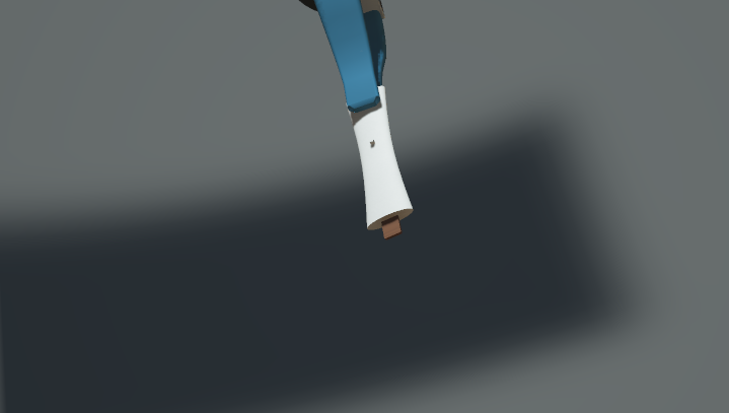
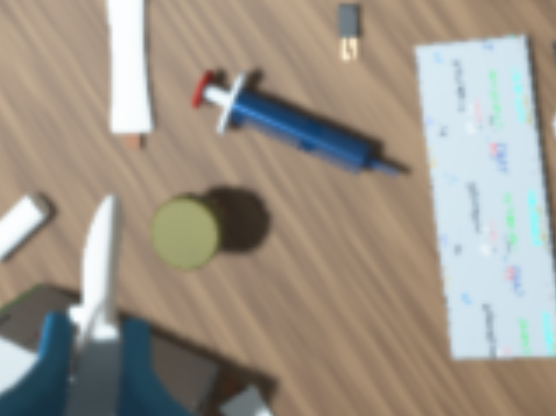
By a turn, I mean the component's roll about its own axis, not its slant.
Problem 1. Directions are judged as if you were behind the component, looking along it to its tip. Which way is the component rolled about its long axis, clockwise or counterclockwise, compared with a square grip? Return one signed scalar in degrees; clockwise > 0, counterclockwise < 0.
8
